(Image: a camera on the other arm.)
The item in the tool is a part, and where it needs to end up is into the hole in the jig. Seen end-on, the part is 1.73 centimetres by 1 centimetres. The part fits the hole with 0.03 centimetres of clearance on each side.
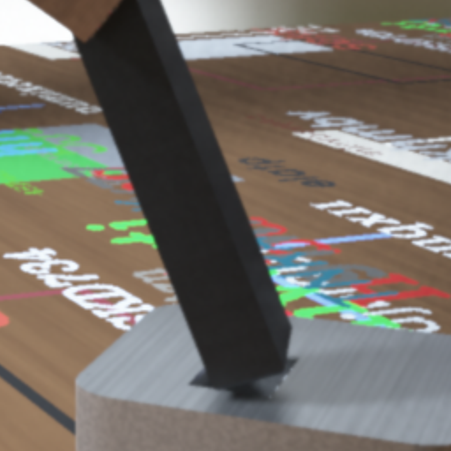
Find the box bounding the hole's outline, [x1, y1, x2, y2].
[190, 347, 297, 395]

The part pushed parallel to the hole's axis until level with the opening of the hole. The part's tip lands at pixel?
(255, 383)

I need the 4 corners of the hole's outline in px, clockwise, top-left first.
(224, 347), (297, 357), (268, 395), (190, 384)

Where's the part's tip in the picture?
(255, 361)

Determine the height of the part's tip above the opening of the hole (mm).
3.1 mm

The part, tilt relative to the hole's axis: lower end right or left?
right

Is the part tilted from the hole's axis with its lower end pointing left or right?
right

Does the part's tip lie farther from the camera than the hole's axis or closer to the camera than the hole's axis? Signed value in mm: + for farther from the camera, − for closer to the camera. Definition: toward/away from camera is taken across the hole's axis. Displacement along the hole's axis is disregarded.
-5.4

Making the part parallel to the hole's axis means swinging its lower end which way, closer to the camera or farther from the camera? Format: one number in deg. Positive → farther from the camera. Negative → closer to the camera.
0

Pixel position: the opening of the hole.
(245, 370)

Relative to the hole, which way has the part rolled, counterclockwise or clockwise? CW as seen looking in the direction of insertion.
counterclockwise

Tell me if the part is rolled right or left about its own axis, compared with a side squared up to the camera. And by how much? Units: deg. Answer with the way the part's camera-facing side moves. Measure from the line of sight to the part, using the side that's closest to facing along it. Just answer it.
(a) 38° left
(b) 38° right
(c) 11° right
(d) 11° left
d
